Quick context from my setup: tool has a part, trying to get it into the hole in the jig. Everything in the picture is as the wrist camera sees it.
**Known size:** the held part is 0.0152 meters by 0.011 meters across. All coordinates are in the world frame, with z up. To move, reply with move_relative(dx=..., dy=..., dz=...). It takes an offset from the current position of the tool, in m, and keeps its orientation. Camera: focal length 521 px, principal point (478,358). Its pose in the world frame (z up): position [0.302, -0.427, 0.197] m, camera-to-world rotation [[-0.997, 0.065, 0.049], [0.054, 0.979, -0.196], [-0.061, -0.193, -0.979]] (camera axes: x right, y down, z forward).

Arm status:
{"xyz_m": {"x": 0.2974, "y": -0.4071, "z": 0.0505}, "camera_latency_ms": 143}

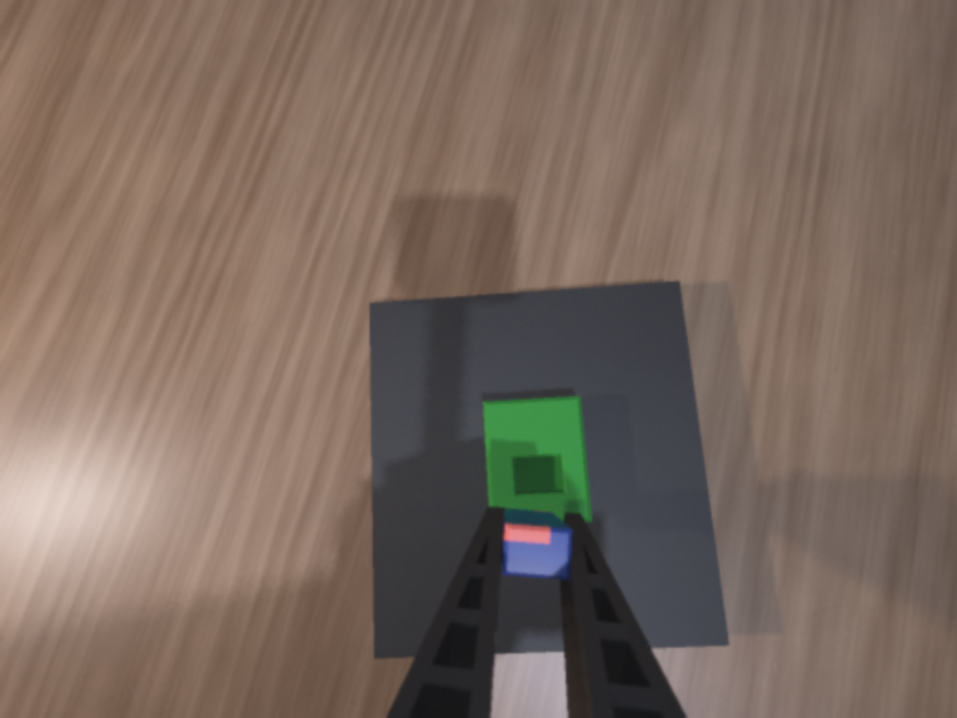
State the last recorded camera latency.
143 ms
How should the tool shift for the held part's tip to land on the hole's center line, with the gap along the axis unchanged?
move_relative(dx=-0.0058, dy=-0.0154, dz=0.0000)
